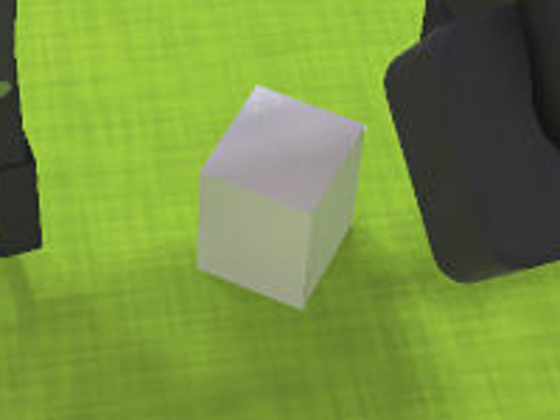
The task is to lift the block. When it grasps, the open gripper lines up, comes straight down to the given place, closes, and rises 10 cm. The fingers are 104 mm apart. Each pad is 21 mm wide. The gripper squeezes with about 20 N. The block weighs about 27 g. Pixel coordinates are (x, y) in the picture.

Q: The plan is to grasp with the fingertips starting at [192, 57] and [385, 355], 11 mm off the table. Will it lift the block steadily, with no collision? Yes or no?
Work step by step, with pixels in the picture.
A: Way in: clear.
The fingers overlap it by 24 mm from their tips.
Width at the pads: 40 mm
Once gripped, the pads press on it head-on.
Weight: about 27 g
Center of mass: [279, 197], 4 mm horizontally from the middle of where it's gripped
The pads can hold that.
Answer: Yes
